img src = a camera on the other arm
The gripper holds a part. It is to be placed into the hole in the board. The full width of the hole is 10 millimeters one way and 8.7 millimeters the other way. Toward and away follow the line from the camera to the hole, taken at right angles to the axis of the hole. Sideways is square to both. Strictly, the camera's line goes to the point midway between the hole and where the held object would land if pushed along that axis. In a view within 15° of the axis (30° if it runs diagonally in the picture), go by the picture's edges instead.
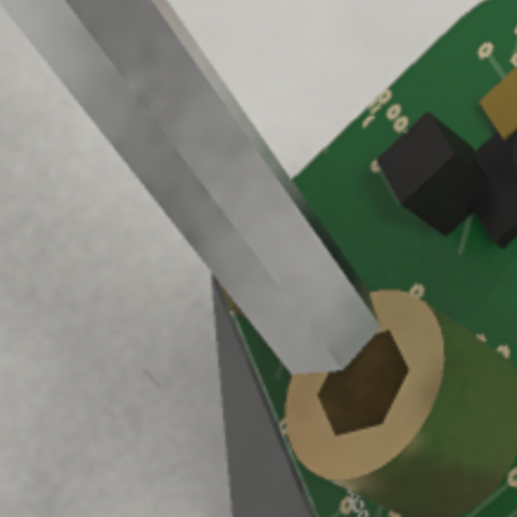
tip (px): [333, 336]
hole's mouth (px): [362, 382]
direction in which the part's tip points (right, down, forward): [0.41, 0.61, 0.68]
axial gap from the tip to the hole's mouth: 8.1 mm
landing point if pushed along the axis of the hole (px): [396, 373]
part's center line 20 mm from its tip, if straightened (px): [150, 227]
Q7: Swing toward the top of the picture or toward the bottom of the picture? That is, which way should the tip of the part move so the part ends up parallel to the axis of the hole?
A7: up
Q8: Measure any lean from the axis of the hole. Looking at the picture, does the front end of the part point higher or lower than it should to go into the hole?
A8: lower
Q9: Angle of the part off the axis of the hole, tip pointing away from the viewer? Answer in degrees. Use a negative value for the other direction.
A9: 1.2
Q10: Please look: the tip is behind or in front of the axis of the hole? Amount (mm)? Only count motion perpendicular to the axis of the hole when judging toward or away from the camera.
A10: 3.0 mm in front
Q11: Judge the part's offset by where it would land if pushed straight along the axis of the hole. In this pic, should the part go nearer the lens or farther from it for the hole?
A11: Farther
